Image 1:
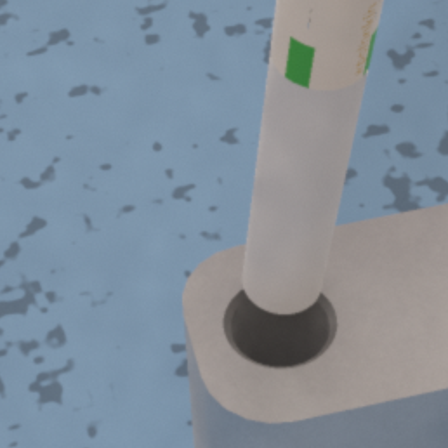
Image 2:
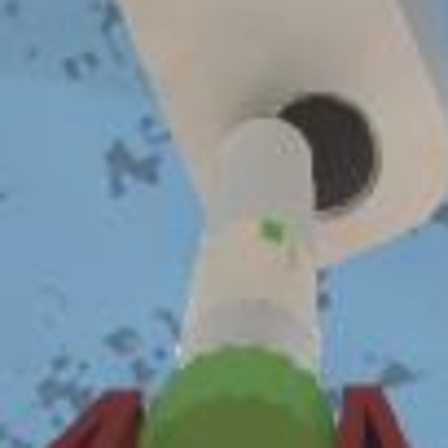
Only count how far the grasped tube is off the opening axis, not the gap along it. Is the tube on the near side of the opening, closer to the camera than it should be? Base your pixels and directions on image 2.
No

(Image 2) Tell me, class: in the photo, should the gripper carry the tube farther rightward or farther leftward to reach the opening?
It should carry it farther rightward.

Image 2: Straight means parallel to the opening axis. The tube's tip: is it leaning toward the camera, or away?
away

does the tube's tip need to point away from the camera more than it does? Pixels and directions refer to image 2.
no

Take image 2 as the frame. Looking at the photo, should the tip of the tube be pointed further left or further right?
It should be pointed further right.
